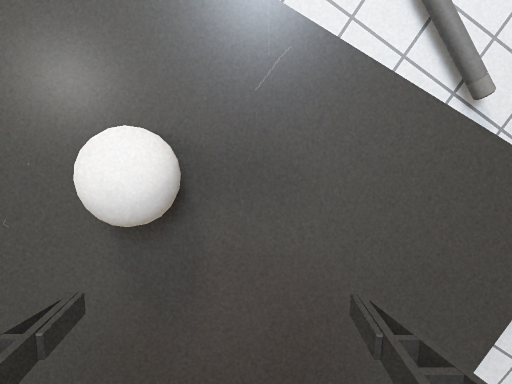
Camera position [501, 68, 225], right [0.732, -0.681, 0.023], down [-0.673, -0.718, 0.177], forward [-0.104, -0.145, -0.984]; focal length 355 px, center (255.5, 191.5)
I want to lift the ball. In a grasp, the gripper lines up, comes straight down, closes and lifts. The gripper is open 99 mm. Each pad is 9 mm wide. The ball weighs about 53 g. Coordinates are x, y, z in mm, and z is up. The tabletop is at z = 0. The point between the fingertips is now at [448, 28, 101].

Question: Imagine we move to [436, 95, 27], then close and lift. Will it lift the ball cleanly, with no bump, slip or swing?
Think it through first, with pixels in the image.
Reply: Open fingertips: [39, 171] and [219, 173]
Their height above the table: 27 mm
Way in: clear.
The fingers overlap it by 28 mm from their tips.
Width at the pads: 55 mm
Once gripped, the pads press on it head-on.
Weight: about 53 g
Center of mass: [129, 176], 2 mm horizontally from the middle of where it's gripped
The pads can hold that.
Answer: Yes
